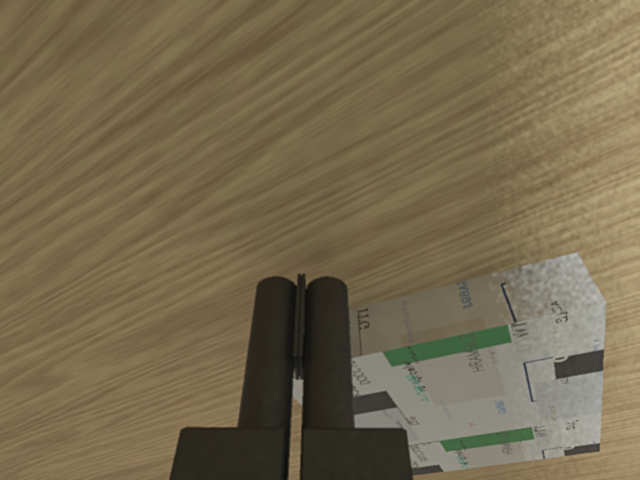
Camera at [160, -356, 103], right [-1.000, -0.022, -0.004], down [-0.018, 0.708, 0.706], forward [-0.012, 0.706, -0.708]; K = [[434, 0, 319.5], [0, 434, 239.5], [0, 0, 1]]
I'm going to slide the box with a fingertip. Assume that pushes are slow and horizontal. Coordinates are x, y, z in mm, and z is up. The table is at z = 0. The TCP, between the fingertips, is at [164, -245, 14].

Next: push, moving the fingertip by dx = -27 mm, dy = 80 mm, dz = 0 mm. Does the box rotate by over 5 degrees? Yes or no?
Yes

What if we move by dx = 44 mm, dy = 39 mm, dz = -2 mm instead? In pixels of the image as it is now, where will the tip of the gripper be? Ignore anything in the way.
[189, 344]

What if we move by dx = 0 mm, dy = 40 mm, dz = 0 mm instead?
[302, 352]

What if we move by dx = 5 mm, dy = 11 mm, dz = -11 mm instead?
[290, 281]

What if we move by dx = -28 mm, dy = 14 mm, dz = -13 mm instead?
[379, 285]

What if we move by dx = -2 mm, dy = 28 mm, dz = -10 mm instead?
[308, 312]

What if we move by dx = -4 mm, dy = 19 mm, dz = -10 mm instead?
[313, 297]

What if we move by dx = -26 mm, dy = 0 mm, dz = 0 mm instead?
[382, 288]
